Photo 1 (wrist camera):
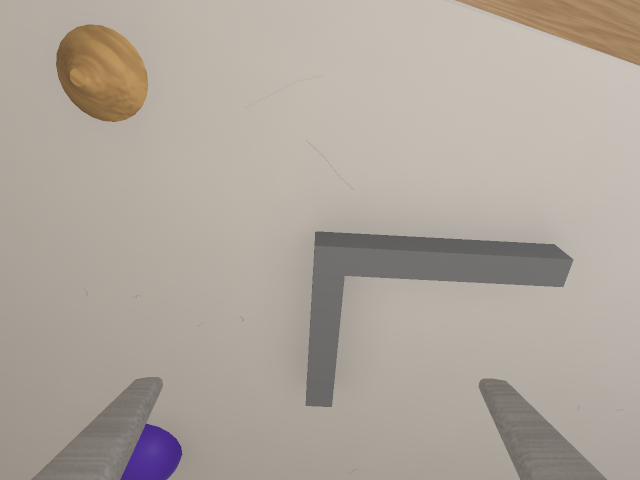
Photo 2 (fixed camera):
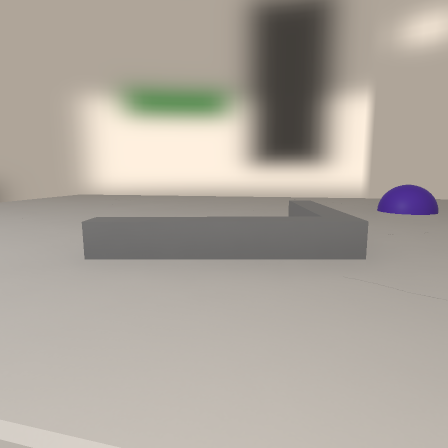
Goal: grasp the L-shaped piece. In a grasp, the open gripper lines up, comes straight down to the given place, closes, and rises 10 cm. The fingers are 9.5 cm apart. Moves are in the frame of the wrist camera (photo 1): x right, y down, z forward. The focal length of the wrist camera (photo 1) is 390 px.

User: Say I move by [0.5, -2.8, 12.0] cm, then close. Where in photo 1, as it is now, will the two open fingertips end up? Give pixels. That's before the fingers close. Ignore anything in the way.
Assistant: [250, 265] and [406, 265]

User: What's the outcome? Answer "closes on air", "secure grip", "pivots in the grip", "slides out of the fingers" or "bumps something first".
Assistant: bumps something first

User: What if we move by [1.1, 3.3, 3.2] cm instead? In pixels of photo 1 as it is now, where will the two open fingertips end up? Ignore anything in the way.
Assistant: [225, 438] and [474, 439]
